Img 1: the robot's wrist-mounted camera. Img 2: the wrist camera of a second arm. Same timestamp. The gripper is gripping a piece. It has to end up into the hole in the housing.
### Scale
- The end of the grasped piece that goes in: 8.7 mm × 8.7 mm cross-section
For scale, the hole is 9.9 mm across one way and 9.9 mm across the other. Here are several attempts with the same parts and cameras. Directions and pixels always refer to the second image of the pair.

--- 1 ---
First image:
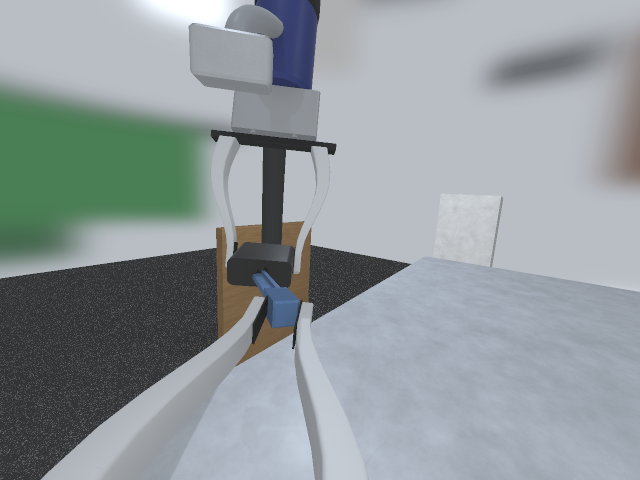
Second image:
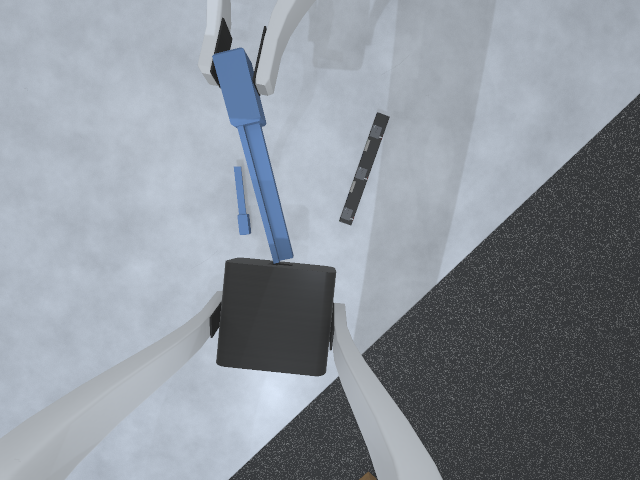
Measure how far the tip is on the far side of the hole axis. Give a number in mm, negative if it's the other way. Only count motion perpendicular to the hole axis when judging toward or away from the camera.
1.0
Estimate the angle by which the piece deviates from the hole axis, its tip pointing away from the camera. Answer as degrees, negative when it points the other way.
9
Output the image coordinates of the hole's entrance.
[281, 264]
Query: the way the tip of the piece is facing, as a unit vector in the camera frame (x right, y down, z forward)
[0.21, 0.95, 0.22]

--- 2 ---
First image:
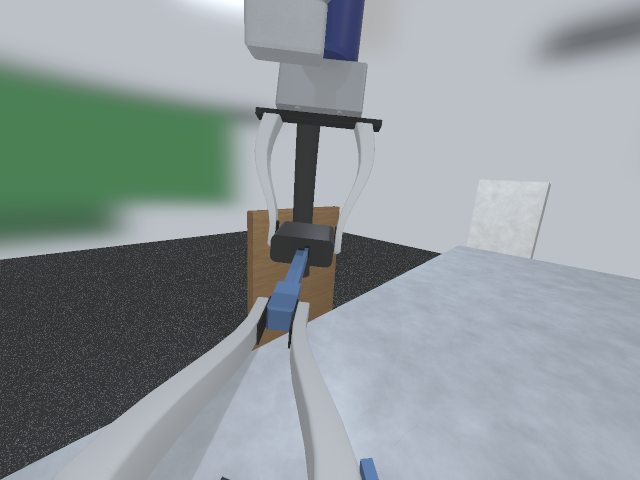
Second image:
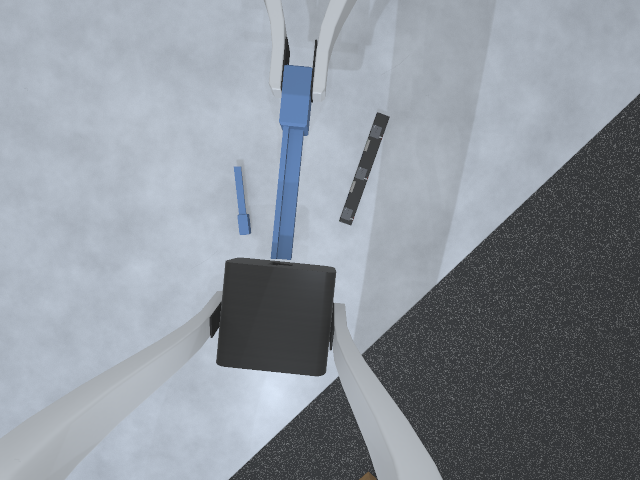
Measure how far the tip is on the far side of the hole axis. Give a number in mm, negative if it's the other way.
0.0
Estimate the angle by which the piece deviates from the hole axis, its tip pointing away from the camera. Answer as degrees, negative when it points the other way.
0
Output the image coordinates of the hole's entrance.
[281, 264]
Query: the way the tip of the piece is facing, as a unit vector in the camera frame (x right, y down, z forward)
[-0.10, 0.99, 0.02]

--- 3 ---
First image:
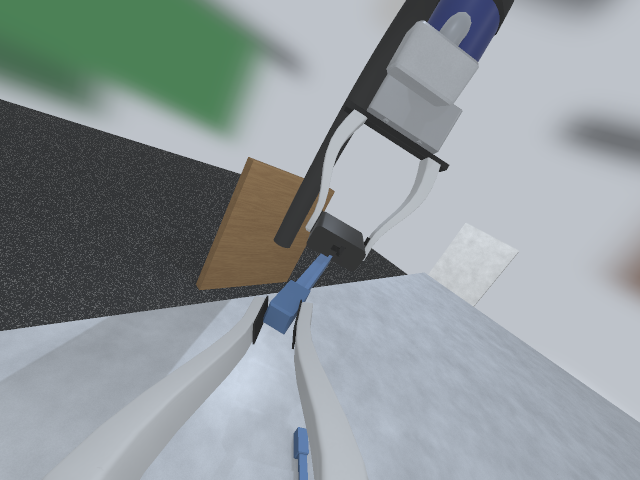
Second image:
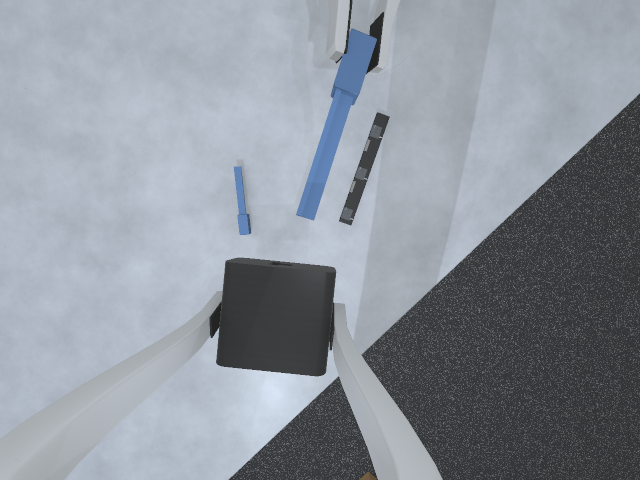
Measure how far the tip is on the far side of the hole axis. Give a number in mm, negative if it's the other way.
1.0
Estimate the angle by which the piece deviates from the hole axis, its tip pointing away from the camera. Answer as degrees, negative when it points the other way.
1
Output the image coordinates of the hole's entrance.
[281, 264]
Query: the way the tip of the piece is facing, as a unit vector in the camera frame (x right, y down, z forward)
[-0.31, 0.95, 0.02]
